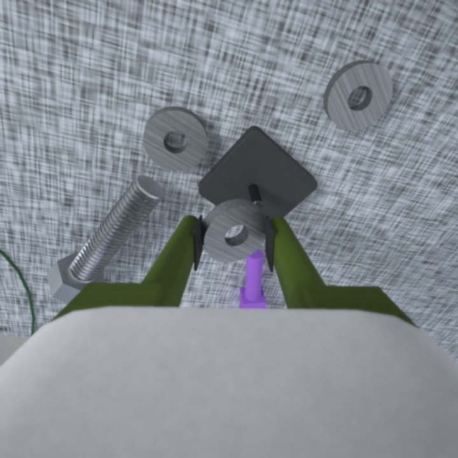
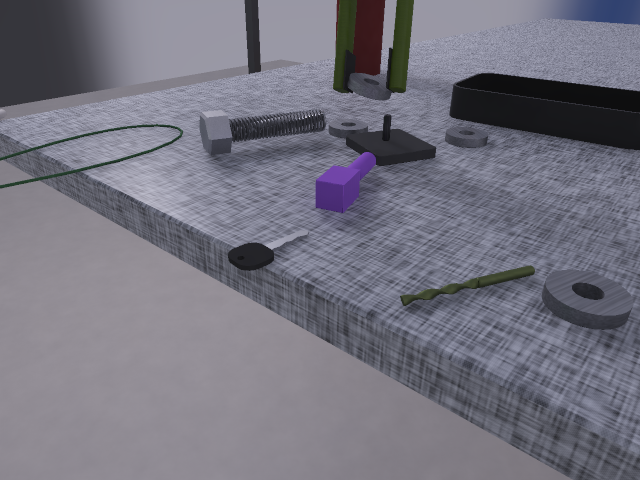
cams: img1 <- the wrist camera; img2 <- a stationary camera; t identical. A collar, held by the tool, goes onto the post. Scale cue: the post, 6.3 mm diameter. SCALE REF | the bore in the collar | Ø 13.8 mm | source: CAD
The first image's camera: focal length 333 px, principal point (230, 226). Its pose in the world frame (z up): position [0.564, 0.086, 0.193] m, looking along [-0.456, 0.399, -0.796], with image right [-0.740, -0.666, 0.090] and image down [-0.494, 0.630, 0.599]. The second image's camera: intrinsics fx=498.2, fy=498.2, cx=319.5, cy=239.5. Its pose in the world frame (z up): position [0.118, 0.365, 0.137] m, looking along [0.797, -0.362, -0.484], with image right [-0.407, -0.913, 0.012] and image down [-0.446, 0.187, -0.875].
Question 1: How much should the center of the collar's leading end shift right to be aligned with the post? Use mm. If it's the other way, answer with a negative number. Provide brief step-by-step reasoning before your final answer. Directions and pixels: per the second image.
Leading end at (368, 91), post at (387, 115)
Gap along the axis ≈ 17.9 mm
Pushed straight on, it lands at (367, 112)
Its miss has a component of 20.5 px left
Scale that way ≈ 1.21 px/mm
Offset = 20.5 / 1.21 = 16.9 mm
Answer: 16.9

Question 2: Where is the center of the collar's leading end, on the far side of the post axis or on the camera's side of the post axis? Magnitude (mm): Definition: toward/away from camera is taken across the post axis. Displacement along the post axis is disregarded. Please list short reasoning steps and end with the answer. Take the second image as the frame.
The second image: leading end at (368, 91), post at (387, 115)
The first image: leading end at (231, 227), post at (257, 205)
Let g be the gap along the axis, d the offset away from the second image's camera, and s the offset to the right in the second image
s ≈ -16.9 mm
In the second image it looks 18.1 mm out along the axis: 0.97 g + 0.25 d + 0.01 s = 18.1
In the first image it looks 7.5 mm out along the axis: 0.57 g - 0.82 d - 0.02 s = 7.5
Solving: g = 17.9 mm, d = 3.7 mm
Answer: 3.7 mm to the far side

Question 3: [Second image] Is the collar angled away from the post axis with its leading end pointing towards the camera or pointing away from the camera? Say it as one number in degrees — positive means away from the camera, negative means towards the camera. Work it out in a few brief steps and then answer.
If it were straight, the collar would be seen about 78° from end-on
It's seen about 73° from end-on
Its tail end leans 78 - 73 = 5° towards the camera, so its leading end points away from the camera
Answer: 5

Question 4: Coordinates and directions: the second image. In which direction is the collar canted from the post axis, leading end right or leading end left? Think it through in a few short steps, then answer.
Leading end at (368, 91)
10 mm back along its center line: (372, 79)
If it were straight, that would be at (369, 78)
The difference has a component of 3.2 px right
At about 1.25 px/mm, that's 3.2 / 1.25 = 2.6 mm
Its tail end leans asin(2.6 / 10) = 15° that way, so its leading end points left
Answer: Left

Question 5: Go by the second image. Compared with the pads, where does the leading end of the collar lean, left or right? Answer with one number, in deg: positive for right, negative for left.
-21

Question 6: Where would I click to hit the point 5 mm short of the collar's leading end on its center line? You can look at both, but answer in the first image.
(235, 232)

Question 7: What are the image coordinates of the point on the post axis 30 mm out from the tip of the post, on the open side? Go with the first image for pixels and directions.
(266, 237)

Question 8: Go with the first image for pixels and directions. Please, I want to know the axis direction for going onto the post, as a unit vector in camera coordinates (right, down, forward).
[-0.09, -0.60, 0.80]

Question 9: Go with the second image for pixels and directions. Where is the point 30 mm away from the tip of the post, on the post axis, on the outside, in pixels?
(390, 77)

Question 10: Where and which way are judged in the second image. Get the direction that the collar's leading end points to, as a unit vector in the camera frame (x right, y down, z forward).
[-0.25, 0.79, 0.56]

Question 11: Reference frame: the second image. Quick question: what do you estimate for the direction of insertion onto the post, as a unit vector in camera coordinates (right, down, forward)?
[-0.01, 0.88, 0.48]

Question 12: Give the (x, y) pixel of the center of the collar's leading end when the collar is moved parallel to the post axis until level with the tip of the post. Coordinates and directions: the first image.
(229, 209)
